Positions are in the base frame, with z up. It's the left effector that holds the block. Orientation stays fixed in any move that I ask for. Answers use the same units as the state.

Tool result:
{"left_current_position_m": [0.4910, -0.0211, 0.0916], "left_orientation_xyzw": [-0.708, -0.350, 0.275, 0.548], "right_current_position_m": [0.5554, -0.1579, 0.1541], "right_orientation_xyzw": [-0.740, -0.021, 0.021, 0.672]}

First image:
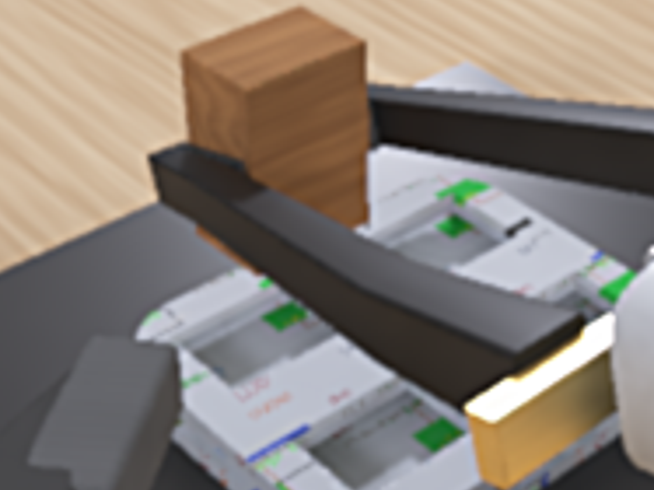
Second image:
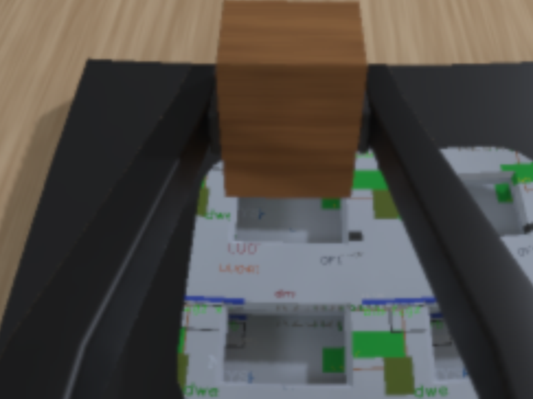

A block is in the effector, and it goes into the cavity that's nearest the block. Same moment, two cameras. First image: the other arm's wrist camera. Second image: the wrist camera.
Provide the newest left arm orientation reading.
[-0.708, -0.350, 0.275, 0.548]
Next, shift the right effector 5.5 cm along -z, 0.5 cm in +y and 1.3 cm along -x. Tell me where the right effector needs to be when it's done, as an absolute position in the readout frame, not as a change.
[0.5424, -0.1529, 0.0991]
